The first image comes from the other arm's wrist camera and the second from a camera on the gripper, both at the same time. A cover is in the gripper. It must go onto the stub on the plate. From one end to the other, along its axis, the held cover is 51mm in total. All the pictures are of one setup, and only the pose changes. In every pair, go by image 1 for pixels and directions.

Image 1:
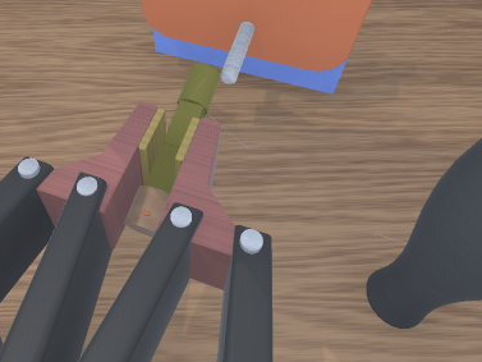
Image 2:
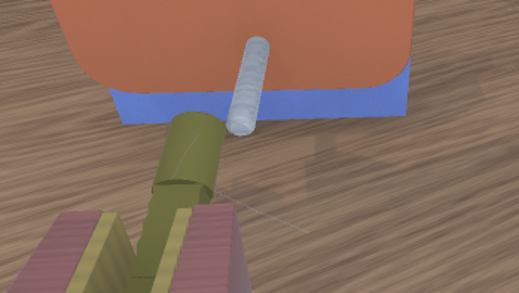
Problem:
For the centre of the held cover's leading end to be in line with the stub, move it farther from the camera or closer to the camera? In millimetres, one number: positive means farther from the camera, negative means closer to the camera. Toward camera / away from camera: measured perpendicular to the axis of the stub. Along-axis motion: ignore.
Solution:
+1.0
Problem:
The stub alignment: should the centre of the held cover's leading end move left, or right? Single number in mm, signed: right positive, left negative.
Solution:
+7.2
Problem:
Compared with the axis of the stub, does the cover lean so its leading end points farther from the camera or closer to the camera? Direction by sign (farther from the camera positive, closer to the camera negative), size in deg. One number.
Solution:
-11

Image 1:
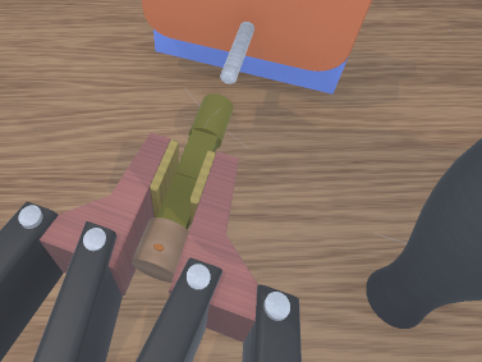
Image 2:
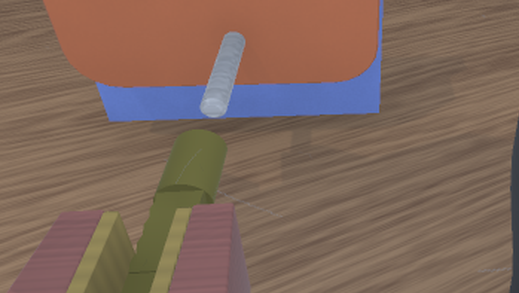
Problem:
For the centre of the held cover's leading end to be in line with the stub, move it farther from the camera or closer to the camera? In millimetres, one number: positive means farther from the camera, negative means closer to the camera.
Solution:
0.0
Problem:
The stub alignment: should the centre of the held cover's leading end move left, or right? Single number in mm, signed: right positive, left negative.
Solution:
0.0
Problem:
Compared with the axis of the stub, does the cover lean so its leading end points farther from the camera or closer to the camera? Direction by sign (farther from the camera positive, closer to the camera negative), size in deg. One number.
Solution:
0
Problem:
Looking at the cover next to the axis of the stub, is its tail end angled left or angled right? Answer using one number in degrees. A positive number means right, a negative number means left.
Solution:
0

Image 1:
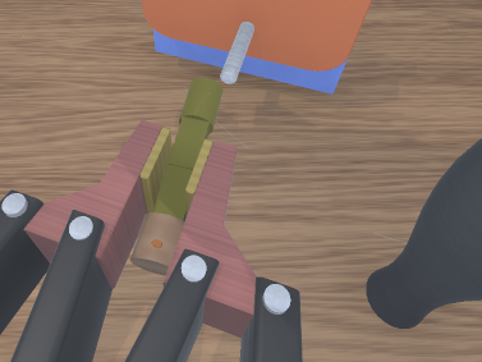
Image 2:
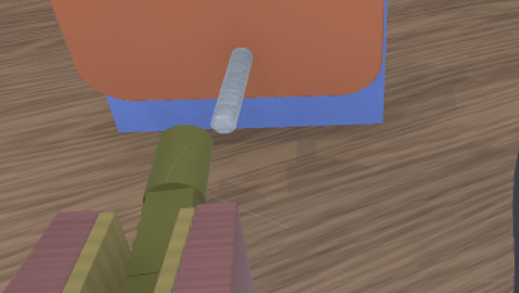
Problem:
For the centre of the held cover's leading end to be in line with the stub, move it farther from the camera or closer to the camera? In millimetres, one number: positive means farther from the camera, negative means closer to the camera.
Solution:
+5.6
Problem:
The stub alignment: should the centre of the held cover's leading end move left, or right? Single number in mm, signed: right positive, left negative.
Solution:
+4.9
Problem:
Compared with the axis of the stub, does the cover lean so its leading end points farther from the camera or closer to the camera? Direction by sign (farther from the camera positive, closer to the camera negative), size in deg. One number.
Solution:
-3
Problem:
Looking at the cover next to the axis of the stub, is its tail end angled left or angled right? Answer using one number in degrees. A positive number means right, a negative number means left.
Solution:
+5

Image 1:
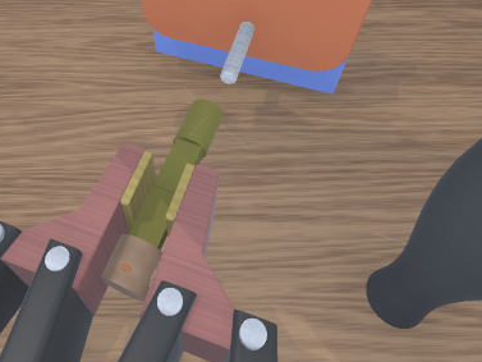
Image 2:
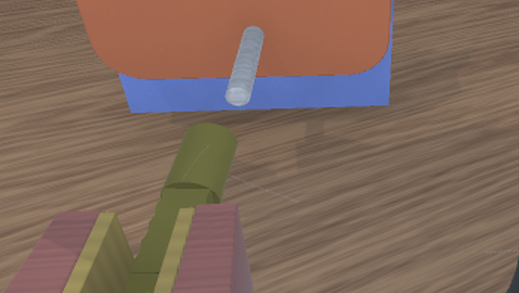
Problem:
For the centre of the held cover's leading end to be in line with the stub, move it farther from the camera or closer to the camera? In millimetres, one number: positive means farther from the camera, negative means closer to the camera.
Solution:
+3.8
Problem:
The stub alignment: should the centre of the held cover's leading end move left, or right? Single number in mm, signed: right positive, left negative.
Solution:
+2.2
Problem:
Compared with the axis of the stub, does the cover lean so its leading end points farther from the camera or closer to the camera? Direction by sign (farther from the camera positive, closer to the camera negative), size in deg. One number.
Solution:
-5
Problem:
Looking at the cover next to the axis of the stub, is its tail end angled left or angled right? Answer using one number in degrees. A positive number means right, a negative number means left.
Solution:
-3

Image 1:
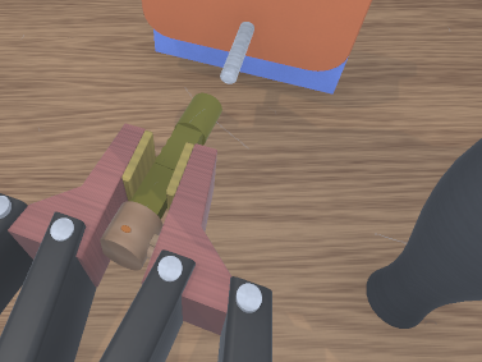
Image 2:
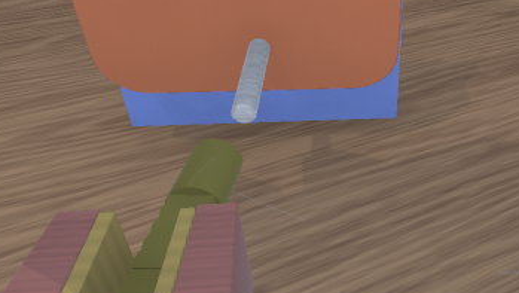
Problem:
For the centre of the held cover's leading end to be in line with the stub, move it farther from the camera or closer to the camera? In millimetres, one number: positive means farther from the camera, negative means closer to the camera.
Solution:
-0.8
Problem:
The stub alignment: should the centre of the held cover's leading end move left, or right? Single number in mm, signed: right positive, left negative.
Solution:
+2.9
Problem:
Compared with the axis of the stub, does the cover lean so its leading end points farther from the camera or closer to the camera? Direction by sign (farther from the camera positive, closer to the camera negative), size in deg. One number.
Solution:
+5
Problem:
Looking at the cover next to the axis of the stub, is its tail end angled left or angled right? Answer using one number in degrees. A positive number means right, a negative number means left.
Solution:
-6

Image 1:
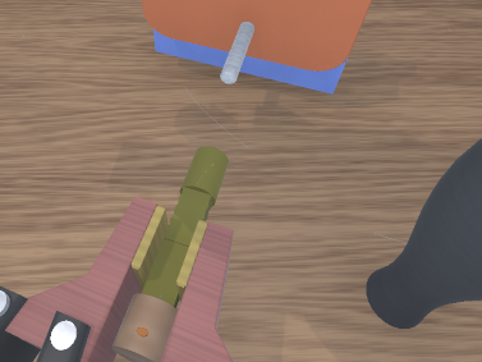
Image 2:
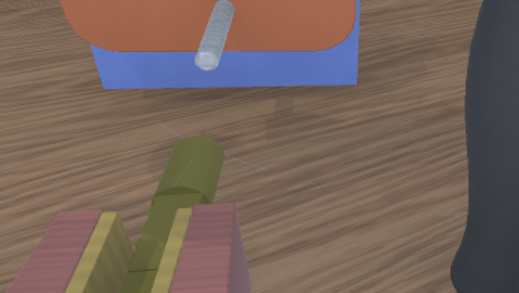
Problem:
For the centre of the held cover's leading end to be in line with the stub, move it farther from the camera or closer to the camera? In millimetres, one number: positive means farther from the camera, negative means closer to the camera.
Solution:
-2.1
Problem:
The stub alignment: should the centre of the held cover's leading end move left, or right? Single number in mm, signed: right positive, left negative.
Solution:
-3.7
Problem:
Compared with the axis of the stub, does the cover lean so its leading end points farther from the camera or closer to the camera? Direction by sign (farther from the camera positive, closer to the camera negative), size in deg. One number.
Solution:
+4
